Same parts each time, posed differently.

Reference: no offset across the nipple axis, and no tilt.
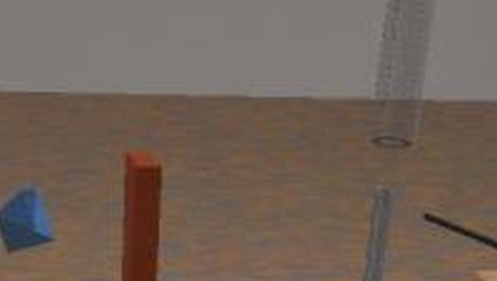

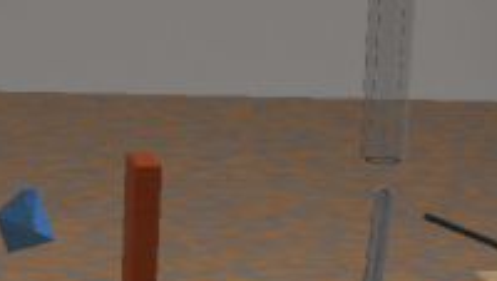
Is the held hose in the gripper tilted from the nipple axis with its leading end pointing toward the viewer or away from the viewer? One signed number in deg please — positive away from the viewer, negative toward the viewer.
-4
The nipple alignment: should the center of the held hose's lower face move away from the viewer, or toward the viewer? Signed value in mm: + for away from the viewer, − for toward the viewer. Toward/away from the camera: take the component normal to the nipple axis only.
-2.7
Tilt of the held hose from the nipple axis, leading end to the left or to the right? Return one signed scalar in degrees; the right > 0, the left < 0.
4
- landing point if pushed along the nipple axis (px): (378, 186)

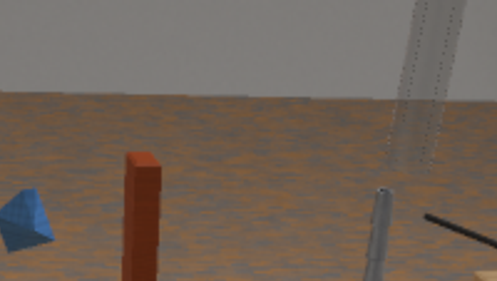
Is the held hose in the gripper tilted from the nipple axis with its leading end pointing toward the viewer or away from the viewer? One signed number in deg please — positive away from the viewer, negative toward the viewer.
5
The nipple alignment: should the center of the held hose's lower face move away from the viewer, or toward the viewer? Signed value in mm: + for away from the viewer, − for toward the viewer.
7.1
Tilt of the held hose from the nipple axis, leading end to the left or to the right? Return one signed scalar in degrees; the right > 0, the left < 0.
-3
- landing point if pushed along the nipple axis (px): (402, 202)

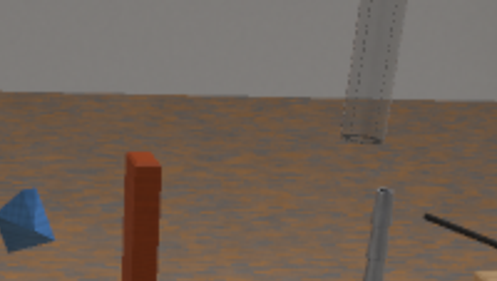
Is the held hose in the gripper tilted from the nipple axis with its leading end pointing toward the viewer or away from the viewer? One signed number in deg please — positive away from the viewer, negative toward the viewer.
-2
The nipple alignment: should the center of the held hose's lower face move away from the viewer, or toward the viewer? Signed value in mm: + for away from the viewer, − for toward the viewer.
-6.2
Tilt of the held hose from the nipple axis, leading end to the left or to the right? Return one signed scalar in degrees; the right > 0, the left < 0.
-2
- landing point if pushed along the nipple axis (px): (357, 179)

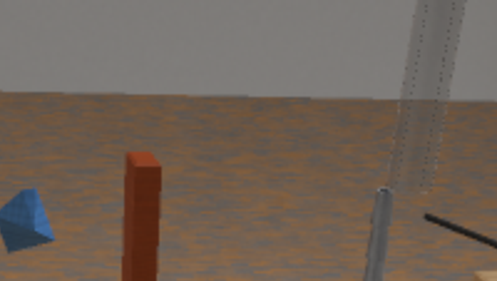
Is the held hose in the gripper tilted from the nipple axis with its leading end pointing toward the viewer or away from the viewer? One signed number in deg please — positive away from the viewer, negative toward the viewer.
1
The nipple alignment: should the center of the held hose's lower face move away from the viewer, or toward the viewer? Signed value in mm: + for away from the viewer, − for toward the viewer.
4.2
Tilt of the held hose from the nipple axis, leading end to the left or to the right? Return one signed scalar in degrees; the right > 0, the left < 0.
-2
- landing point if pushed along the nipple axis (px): (407, 198)

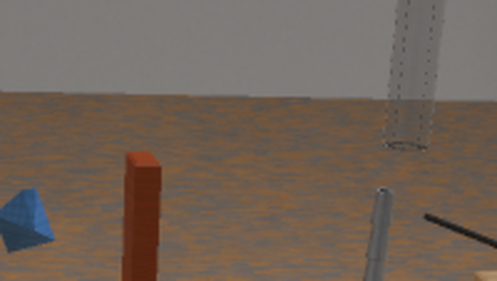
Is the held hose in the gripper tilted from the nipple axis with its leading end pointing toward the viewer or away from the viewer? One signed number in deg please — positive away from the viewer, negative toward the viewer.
-4
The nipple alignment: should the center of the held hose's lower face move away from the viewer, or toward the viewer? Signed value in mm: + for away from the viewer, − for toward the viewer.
2.7
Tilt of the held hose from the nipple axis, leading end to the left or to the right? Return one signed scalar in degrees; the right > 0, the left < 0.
2
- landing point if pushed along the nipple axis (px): (398, 195)

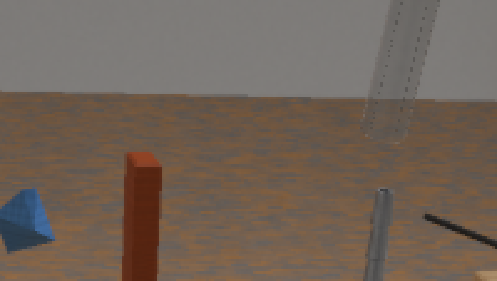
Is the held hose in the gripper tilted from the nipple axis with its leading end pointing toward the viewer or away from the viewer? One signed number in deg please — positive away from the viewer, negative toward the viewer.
5
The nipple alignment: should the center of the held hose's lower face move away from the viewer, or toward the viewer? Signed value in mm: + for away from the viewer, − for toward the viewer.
-0.8
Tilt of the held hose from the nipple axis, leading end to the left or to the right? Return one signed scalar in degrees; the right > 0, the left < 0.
-6
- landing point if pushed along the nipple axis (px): (375, 188)

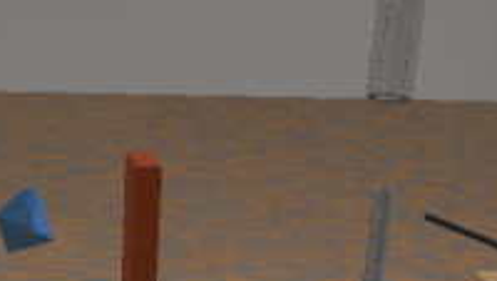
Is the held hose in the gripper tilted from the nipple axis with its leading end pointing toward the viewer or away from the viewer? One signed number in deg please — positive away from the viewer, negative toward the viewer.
0
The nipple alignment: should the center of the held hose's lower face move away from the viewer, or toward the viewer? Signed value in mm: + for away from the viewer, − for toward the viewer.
2.2
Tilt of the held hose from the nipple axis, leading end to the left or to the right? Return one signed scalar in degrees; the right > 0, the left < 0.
0
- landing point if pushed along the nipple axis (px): (376, 192)
